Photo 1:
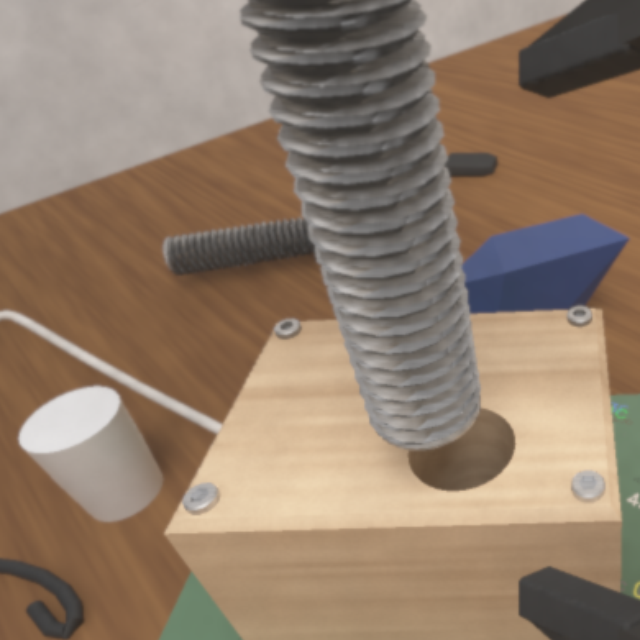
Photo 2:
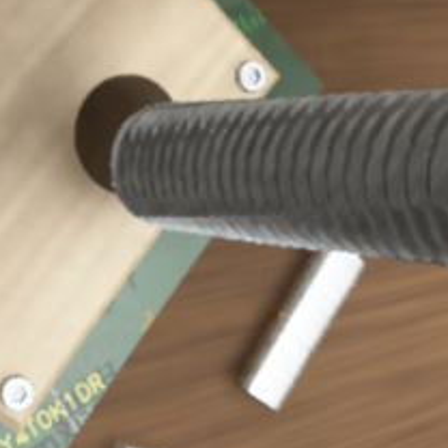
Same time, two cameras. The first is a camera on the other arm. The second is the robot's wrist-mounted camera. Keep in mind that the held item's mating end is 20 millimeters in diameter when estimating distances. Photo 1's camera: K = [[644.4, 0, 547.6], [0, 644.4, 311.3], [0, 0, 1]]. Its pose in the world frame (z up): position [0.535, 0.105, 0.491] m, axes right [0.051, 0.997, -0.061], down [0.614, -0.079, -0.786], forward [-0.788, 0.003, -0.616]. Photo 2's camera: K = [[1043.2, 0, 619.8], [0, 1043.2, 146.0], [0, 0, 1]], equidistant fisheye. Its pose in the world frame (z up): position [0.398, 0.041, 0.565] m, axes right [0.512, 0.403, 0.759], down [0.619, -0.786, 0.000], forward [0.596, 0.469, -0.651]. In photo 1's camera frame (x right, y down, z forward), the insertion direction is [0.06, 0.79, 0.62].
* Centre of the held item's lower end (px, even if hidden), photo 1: (427, 408)
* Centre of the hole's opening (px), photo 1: (462, 446)
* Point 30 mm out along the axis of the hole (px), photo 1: (436, 326)
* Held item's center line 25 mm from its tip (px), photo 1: (401, 298)
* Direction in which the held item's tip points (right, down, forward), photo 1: [0.03, 0.76, 0.65]
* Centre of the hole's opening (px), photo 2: (129, 134)
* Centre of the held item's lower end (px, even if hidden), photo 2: (161, 165)
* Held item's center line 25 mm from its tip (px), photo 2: (240, 168)
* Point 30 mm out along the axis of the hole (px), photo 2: (205, 132)
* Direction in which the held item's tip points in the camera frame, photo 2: [-0.79, -0.01, 0.61]
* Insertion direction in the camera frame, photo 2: [-0.76, 0.00, 0.65]
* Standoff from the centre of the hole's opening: 14 mm
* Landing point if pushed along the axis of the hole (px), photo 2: (128, 163)
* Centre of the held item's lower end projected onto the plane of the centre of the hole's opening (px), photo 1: (440, 460)
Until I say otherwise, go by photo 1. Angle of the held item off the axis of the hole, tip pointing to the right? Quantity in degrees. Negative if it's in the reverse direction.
-1
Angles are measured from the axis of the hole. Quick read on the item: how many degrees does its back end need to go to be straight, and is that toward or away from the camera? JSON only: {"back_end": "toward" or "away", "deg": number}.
{"back_end": "away", "deg": 3}
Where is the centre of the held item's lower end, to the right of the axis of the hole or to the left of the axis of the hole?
Left
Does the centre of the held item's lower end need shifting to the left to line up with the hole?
No
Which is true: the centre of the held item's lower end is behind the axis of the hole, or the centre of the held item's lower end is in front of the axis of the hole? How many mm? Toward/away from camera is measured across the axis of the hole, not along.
2 mm in front
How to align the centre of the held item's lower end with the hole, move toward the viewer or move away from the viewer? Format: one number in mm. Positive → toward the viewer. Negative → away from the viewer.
-2
